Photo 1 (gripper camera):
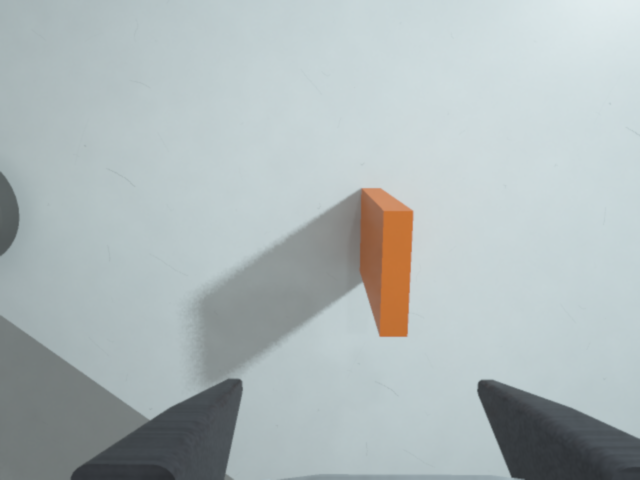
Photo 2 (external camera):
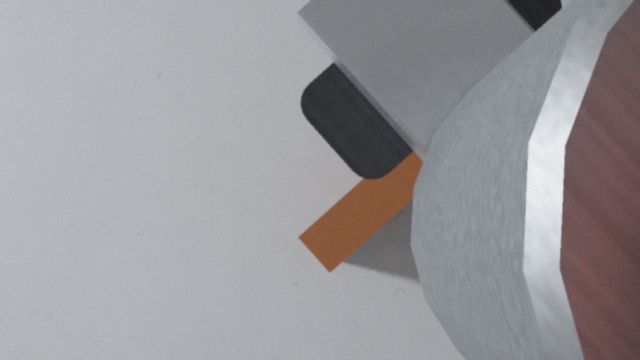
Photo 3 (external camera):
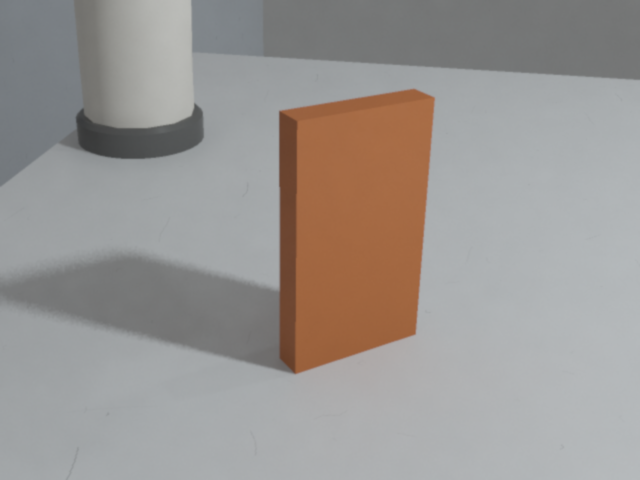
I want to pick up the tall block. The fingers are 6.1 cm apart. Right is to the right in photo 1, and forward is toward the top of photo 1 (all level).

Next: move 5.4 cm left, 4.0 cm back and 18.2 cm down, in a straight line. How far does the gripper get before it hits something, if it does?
All the way

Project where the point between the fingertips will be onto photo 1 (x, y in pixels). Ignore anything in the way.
(260, 292)

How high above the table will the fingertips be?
2.5 cm
